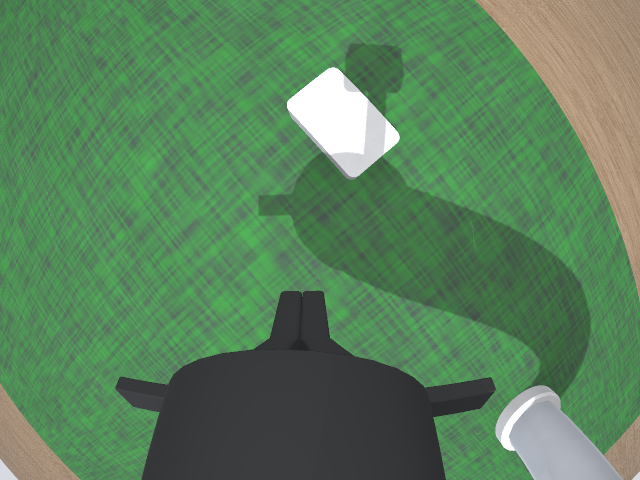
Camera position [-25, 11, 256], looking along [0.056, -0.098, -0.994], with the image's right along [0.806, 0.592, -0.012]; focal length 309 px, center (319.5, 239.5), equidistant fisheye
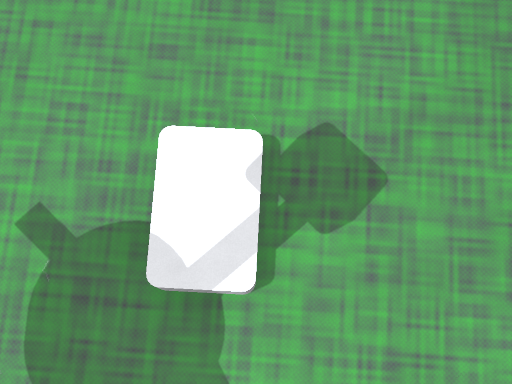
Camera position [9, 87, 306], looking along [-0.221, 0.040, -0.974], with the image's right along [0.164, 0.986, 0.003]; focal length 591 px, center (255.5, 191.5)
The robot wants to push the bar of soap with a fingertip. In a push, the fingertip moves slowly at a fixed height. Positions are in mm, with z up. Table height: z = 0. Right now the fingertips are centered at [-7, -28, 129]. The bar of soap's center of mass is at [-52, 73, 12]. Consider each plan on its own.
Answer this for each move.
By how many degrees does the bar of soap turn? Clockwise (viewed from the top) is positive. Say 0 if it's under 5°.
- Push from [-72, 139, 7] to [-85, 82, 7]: -41
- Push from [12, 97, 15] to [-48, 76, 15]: 0
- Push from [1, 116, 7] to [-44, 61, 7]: 42
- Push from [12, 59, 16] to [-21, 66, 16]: 0
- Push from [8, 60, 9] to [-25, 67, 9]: 0
